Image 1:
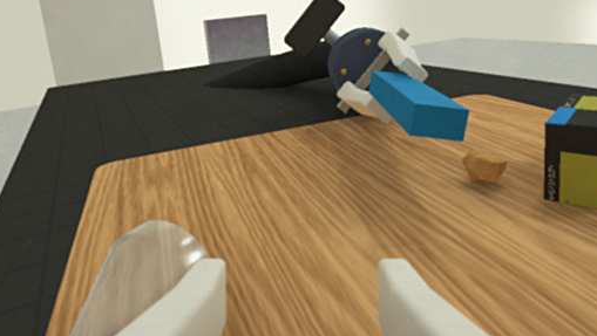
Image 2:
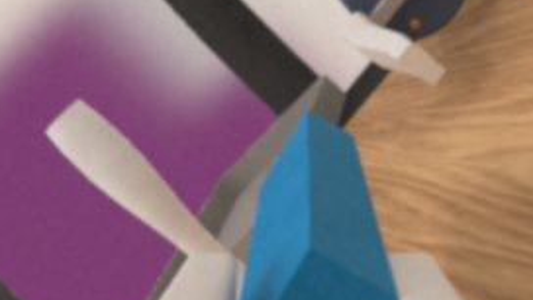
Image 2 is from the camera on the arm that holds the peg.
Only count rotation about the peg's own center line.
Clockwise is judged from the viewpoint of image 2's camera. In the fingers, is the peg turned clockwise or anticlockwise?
clockwise
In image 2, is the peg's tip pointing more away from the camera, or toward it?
away
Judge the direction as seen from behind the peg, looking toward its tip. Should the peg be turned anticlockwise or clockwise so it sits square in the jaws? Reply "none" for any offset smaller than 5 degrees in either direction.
anticlockwise
